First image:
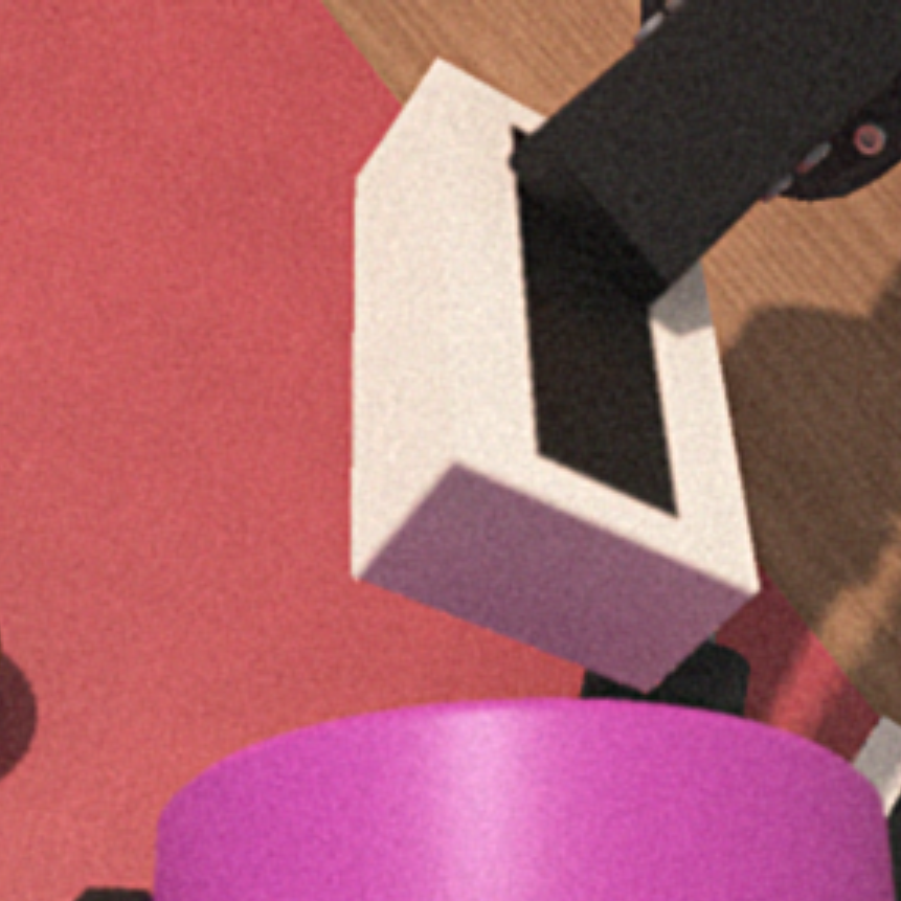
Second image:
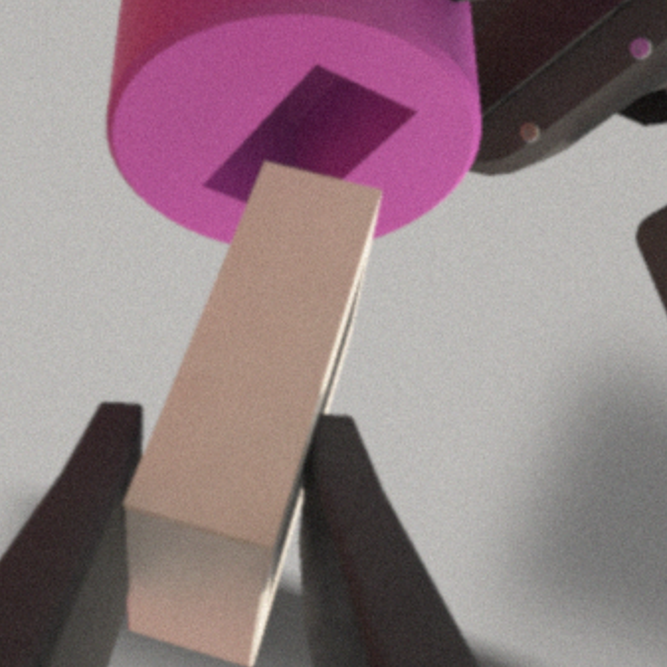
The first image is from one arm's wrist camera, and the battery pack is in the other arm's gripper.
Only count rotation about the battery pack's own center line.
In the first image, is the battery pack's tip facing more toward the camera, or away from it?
Toward
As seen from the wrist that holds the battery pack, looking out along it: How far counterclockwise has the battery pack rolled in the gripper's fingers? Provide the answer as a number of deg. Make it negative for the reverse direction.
-1
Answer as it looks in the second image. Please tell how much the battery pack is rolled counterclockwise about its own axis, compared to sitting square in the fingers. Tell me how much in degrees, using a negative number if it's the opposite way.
-1
